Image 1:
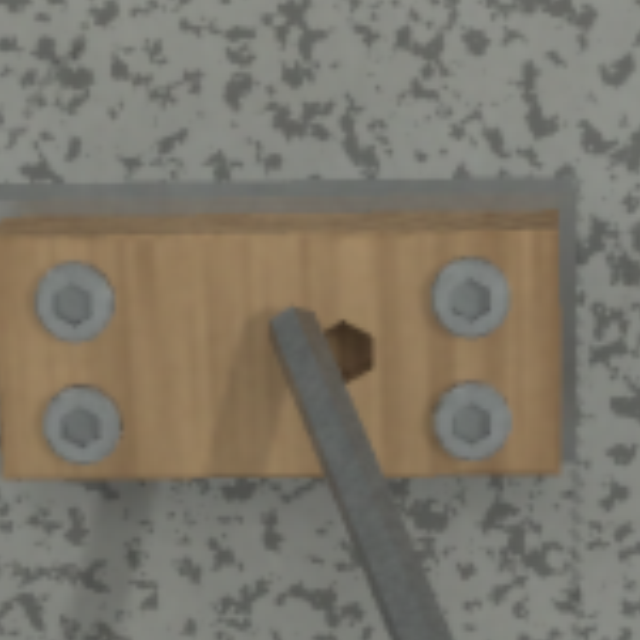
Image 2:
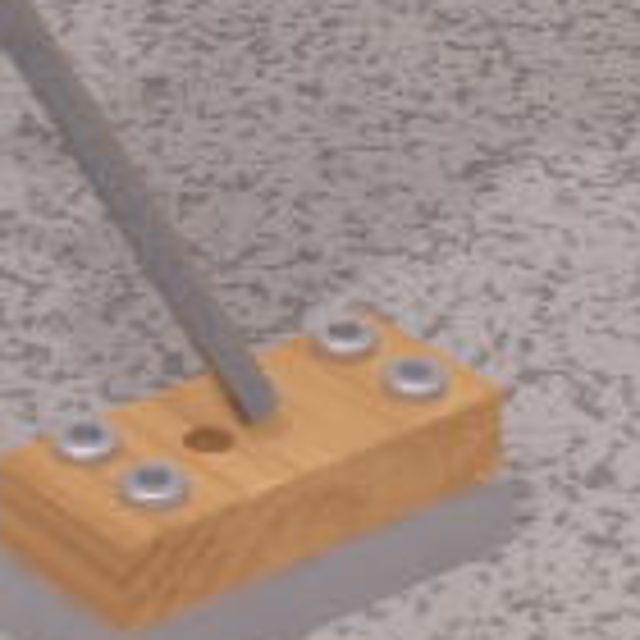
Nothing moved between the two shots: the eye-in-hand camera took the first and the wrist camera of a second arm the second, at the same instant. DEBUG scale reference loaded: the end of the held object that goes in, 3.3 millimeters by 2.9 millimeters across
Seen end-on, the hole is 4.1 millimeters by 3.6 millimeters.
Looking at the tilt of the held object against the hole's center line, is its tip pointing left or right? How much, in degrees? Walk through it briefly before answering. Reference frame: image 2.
Tip at (262, 413)
30 mm back along its center line: (37, 55)
If it were straight, that would be at (277, 12)
The difference has a component of 241.8 px left
At about 14.93 px/mm, that's 241.8 / 14.93 = 16.2 mm
Its rear end leans asin(16.2 / 30) = 33° that way, so its tip points right
So: Right, 33°

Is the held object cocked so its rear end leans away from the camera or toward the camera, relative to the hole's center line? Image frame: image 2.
Away

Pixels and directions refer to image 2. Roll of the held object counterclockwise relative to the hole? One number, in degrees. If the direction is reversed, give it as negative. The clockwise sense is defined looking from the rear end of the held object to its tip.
0

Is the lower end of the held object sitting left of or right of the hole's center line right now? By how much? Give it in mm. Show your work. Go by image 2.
Tip at (262, 413), hole at (208, 440)
Gap along the axis ≈ 2.1 mm
Pushed straight in, it lands at (261, 439)
Its miss has a component of 53.0 px right
Scale that way ≈ 13.92 px/mm
Offset = 53.0 / 13.92 = 3.8 mm
So: Right, 3.8 mm
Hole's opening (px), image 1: (344, 352)
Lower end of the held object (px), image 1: (291, 324)
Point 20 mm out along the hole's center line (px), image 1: (322, 433)
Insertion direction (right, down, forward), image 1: [0.03, -0.37, 0.93]
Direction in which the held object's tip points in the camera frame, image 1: [-0.29, -0.74, 0.61]
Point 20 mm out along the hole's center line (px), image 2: (215, 183)
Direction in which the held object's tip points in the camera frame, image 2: [0.55, 0.76, 0.36]
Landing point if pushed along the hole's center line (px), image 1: (293, 316)

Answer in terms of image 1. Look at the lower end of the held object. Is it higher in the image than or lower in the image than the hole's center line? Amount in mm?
Higher, 2.2 mm

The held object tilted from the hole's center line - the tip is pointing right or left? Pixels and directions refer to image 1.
Left

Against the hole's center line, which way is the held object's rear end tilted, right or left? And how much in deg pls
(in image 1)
Right, 19°
